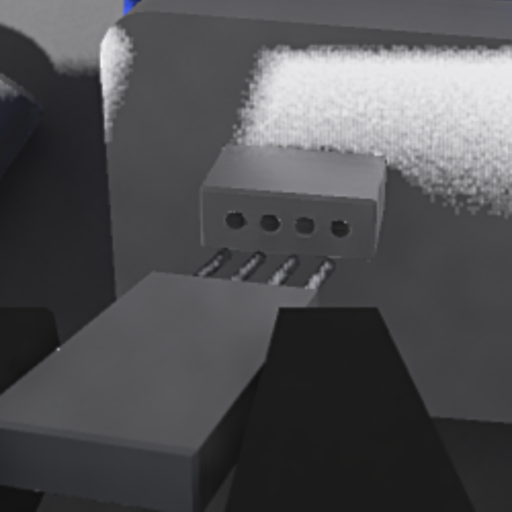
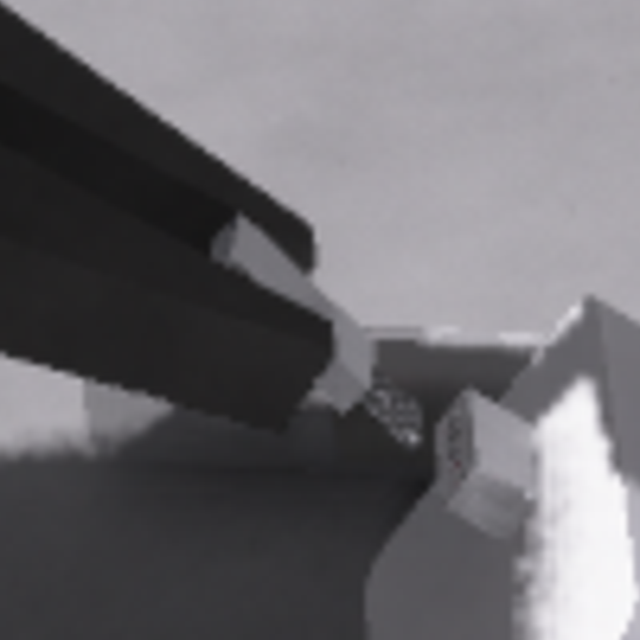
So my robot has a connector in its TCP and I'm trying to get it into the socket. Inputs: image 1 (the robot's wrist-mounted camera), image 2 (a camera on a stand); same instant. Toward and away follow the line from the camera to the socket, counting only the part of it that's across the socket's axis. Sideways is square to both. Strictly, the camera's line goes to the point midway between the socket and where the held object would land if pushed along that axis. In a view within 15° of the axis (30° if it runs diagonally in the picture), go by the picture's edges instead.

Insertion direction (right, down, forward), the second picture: [0.77, 0.41, 0.48]

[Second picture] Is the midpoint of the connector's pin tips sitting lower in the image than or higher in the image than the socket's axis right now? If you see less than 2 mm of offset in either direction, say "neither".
neither

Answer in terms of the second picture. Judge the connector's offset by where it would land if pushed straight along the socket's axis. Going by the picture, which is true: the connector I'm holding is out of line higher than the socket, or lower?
lower
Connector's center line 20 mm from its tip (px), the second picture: [293, 315]
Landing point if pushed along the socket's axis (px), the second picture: [448, 451]
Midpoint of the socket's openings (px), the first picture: [287, 225]
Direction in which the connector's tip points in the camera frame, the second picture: [0.66, 0.63, 0.41]
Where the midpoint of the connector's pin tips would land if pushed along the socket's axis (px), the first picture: [286, 234]
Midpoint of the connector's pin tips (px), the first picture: [276, 259]

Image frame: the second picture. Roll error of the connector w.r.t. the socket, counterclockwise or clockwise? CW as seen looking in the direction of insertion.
Counterclockwise

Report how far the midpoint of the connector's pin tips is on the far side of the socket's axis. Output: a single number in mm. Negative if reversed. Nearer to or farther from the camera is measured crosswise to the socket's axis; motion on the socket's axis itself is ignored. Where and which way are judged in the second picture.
0.5
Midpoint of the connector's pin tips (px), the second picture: [417, 433]
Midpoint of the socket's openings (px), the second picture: [452, 445]
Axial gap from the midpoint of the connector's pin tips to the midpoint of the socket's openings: 4.3 mm
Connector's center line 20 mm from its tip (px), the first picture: [173, 370]
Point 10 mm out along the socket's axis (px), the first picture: [263, 288]
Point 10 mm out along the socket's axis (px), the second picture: [381, 404]

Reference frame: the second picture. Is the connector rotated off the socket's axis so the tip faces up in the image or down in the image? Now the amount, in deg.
14 degrees down

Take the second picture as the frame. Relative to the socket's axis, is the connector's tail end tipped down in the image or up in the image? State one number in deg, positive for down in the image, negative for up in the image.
-14

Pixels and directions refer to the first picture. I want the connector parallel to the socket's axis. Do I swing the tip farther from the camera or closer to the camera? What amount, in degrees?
7 degrees closer

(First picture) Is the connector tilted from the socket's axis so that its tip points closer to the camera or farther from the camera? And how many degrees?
7 degrees farther
